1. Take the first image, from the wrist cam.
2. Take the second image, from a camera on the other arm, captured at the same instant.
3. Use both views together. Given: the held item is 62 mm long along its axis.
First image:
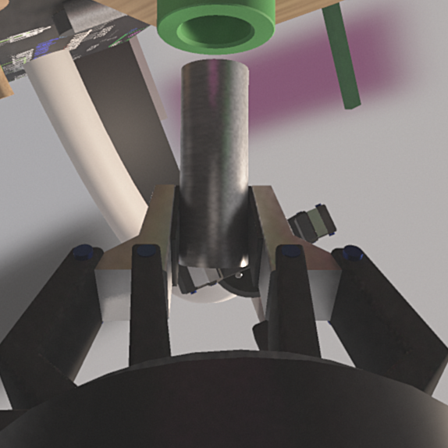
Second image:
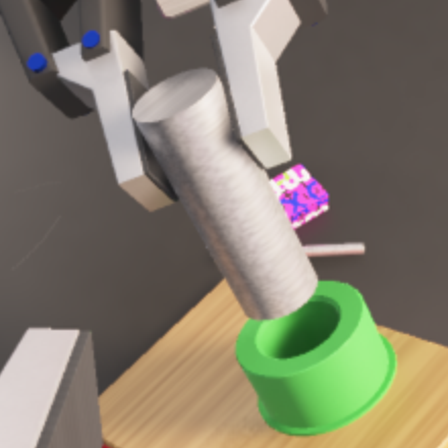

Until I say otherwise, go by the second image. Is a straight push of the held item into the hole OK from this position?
Yes. It's lined up and straight, so slide it straight in.

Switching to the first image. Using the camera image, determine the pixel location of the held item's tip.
(214, 70)

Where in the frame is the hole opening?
(215, 33)

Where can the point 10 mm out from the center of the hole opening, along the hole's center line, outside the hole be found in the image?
(215, 63)

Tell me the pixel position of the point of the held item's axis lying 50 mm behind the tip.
(213, 226)

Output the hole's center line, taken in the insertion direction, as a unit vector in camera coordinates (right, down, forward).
[0.01, -1.00, 0.04]

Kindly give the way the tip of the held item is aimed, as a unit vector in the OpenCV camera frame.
[0.01, -1.00, 0.04]

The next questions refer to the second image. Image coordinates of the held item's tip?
(279, 292)

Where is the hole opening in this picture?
(298, 326)

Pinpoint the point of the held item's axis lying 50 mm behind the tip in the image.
(196, 136)

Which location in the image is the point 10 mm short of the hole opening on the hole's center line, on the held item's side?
(283, 299)

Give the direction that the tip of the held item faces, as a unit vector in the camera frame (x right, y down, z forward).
[0.37, 0.71, 0.60]

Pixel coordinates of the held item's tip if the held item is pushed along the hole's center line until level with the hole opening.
(297, 326)

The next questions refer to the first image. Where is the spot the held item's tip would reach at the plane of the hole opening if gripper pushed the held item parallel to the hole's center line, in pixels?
(214, 33)
